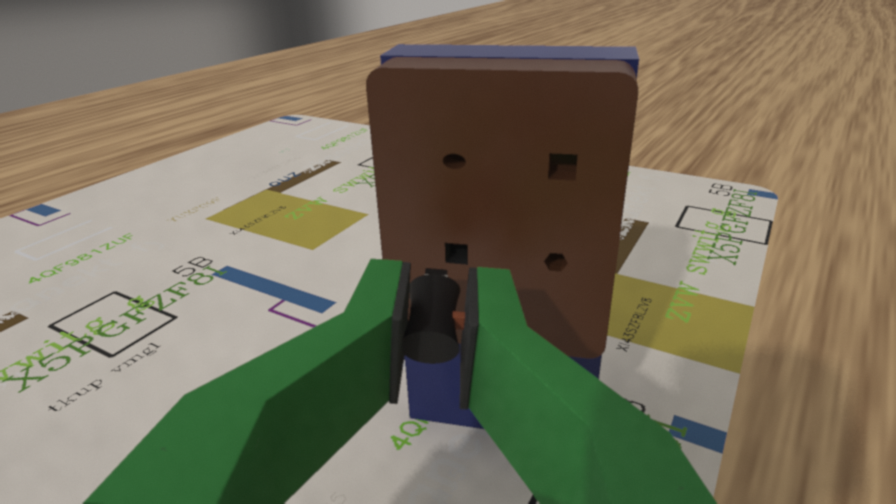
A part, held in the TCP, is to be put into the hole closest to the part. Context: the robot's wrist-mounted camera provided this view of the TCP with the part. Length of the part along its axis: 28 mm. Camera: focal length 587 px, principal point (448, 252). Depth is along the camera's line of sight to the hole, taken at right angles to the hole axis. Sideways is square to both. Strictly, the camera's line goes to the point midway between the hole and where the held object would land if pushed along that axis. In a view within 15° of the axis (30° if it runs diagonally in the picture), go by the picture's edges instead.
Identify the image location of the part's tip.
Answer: (436, 276)
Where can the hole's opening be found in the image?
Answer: (456, 253)
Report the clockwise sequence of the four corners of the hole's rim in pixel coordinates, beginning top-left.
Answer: (444, 242), (467, 244), (468, 264), (445, 262)
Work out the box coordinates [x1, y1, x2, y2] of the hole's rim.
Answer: [444, 242, 468, 264]
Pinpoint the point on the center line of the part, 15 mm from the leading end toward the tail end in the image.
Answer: (432, 311)
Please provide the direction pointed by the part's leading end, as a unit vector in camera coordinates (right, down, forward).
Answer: [0.03, -0.48, 0.88]
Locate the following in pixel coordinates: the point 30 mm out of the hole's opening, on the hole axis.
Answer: (427, 321)
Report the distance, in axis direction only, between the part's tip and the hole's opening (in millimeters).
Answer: 11.7
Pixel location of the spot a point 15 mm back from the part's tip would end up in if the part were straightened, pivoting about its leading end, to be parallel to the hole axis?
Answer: (419, 311)
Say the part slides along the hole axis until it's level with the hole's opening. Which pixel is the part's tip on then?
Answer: (446, 252)
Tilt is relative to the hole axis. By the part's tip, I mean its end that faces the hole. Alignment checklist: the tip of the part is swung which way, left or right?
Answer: left
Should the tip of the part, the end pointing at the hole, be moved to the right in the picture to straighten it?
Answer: Yes
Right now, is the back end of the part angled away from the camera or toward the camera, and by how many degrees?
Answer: Toward the camera, 5 degrees
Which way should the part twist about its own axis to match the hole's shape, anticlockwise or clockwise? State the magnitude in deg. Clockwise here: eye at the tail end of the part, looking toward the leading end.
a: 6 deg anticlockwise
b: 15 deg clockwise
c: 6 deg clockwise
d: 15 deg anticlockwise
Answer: a
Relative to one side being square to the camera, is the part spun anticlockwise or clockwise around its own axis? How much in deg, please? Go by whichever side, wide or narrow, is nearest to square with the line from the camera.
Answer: 1 deg anticlockwise
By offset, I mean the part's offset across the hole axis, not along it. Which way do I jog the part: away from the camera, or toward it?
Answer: toward
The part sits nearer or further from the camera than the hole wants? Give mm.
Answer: Further, 0.9 mm.
